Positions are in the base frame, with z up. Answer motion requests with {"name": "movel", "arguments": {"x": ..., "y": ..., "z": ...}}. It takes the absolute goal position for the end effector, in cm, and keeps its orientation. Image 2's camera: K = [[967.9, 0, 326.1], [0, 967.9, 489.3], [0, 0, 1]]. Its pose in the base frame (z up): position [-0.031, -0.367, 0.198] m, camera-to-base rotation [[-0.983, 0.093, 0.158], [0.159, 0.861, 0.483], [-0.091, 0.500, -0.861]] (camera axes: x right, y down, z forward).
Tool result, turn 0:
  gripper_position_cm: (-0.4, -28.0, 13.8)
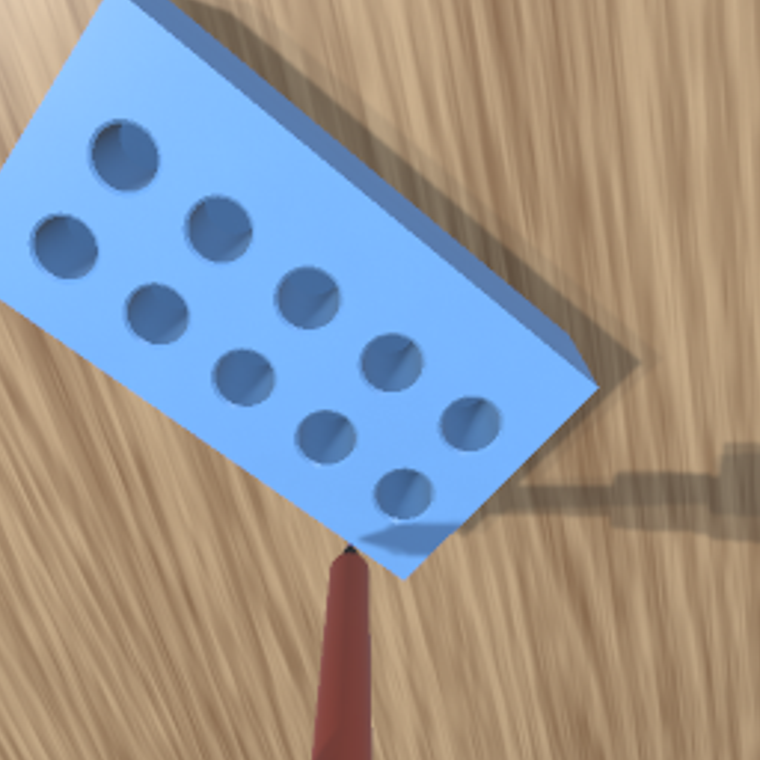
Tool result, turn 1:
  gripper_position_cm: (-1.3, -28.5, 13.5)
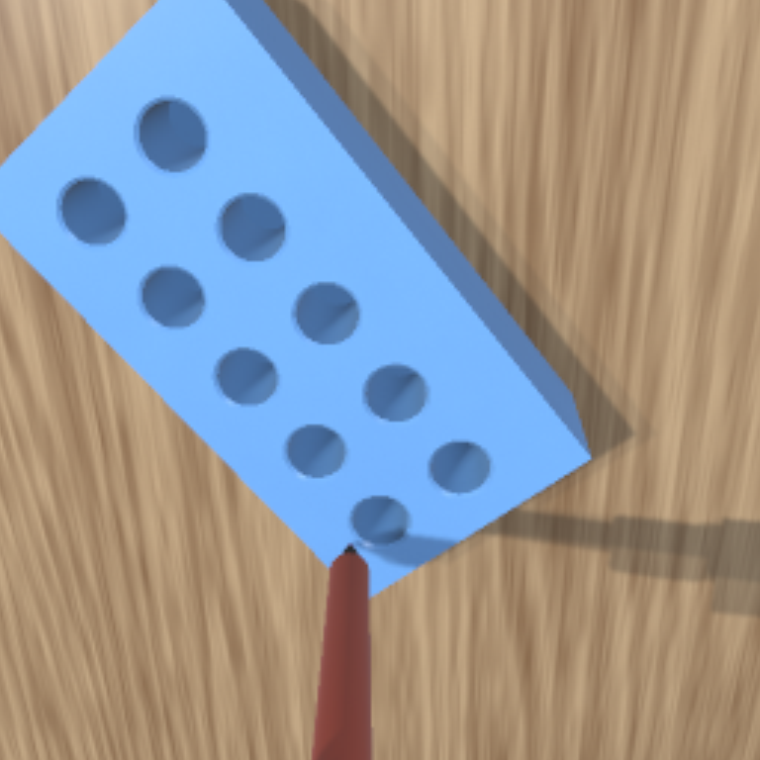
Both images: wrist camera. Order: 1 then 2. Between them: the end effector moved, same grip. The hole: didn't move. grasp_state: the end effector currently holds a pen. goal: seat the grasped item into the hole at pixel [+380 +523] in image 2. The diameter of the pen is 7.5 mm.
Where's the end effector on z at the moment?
13.5 cm

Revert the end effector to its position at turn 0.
{"name": "movel", "arguments": {"x": -0.4, "y": -28.0, "z": 13.8}}
